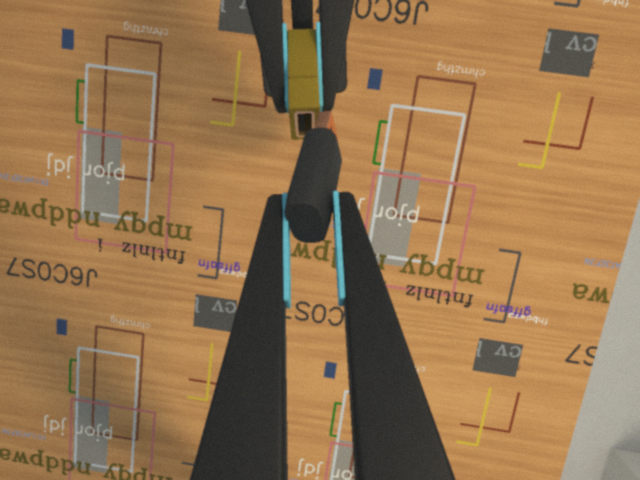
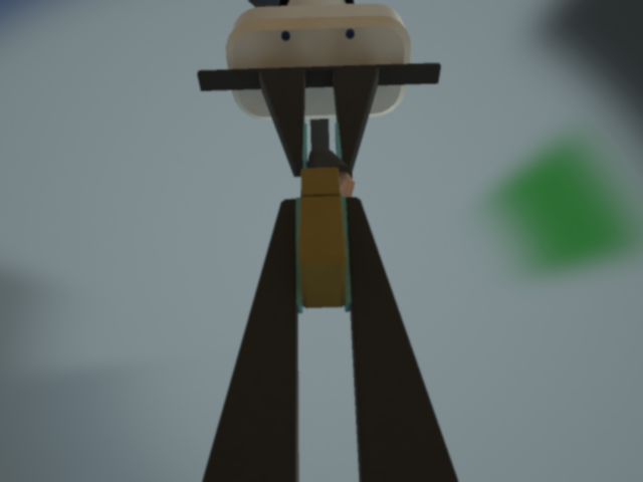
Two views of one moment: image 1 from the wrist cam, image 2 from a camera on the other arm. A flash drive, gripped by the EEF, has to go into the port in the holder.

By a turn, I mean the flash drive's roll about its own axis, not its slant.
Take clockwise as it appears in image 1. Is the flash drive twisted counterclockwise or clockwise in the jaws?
Counterclockwise

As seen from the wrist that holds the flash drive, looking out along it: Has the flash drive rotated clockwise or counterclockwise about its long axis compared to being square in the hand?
Counterclockwise

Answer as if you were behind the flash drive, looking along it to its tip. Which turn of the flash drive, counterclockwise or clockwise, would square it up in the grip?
Clockwise

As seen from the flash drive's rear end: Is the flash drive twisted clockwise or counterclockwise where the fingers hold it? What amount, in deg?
Counterclockwise, 13 degrees
